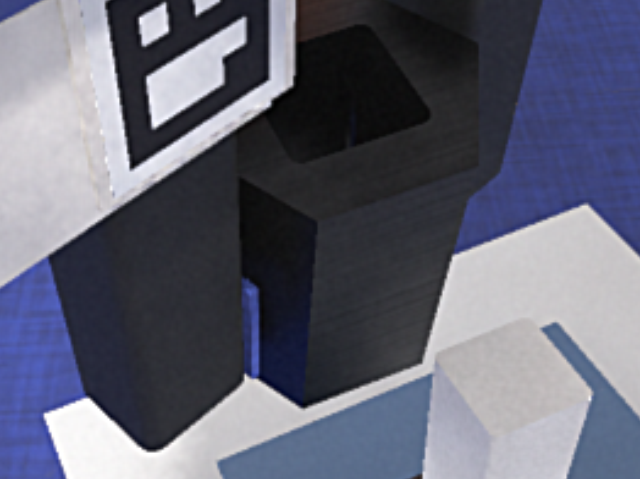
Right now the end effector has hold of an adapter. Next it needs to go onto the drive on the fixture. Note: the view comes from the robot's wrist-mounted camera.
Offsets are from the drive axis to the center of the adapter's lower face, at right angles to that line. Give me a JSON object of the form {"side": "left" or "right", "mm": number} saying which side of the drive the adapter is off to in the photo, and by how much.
{"side": "left", "mm": 22.4}
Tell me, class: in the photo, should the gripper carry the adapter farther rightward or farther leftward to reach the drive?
It should carry it farther rightward.
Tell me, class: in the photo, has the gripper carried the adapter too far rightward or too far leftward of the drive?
It has carried it too far leftward.
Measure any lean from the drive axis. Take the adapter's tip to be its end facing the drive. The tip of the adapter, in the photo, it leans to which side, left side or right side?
left
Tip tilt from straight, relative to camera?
7° away from the camera.
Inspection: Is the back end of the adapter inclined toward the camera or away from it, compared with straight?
The back end is inclined 7° toward the camera.
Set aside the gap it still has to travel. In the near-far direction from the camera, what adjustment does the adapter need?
Move it nearer the camera.
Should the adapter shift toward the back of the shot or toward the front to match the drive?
Toward the front
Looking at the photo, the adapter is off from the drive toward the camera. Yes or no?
No
